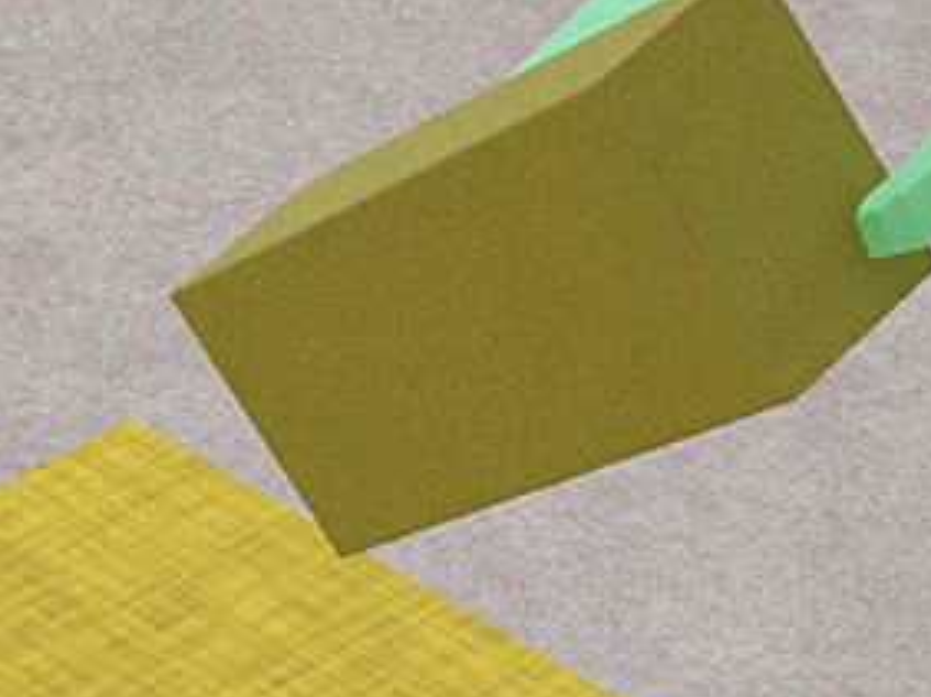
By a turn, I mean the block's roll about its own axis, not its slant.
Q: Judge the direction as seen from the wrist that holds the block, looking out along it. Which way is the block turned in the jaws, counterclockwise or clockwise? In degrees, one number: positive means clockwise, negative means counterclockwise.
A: 11.6
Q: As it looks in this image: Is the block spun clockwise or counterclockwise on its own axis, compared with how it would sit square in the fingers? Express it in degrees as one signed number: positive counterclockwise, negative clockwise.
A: 11.6
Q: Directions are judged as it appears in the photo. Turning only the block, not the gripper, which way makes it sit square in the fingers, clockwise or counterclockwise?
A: clockwise
